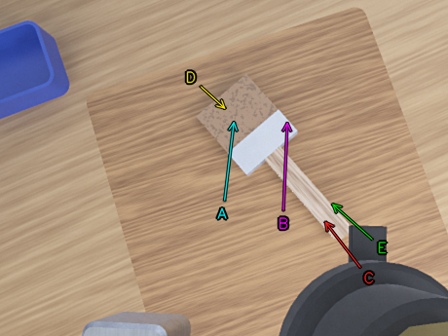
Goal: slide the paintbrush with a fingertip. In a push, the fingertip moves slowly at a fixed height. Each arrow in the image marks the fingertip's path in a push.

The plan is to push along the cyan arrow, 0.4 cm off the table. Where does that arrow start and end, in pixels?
From [224, 200] to [233, 122]

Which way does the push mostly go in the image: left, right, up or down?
up

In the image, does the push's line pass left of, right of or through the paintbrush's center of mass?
Left of it

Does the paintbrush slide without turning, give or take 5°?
No
